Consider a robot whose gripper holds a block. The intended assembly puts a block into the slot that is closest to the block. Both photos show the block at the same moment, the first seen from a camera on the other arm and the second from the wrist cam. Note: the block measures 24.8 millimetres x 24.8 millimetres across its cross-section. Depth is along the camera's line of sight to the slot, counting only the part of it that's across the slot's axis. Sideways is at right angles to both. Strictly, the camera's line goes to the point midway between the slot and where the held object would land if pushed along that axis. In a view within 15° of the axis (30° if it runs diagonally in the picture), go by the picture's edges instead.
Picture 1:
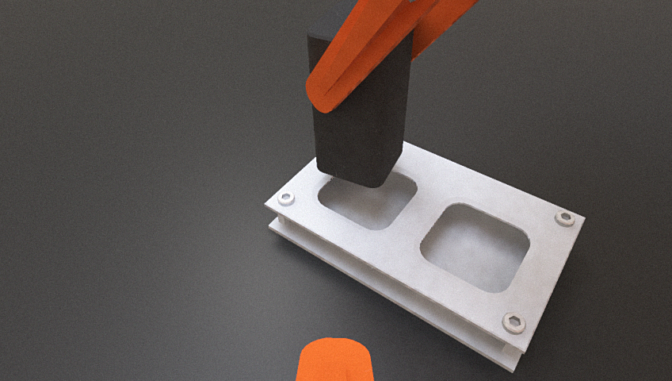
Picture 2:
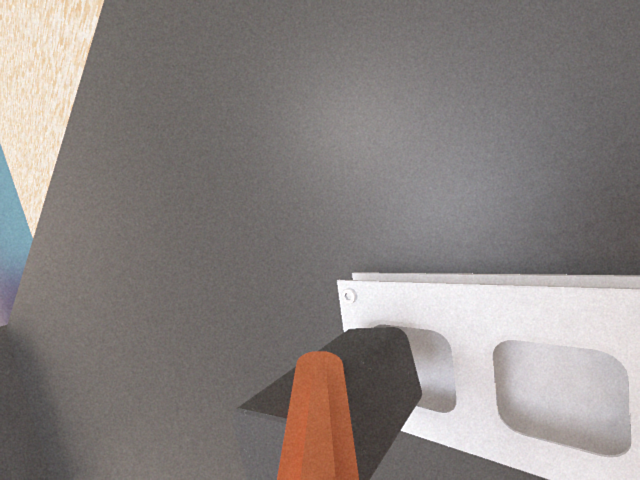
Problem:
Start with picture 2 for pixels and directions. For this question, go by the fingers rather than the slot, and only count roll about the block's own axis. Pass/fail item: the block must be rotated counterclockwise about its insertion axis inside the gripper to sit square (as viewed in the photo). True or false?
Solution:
False
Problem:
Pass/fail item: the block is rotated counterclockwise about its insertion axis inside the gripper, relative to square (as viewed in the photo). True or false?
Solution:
True
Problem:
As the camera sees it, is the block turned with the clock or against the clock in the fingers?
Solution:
against
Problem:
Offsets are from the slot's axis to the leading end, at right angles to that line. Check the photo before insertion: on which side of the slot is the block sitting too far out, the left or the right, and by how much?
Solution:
The left, 8.0 mm
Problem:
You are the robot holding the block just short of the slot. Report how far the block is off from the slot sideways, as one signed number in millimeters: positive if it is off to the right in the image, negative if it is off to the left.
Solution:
-8.0 mm
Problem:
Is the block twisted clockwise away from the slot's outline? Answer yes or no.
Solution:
No
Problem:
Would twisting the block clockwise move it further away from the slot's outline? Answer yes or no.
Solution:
No
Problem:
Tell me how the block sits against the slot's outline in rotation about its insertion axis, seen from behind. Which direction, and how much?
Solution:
Counterclockwise, 9 degrees
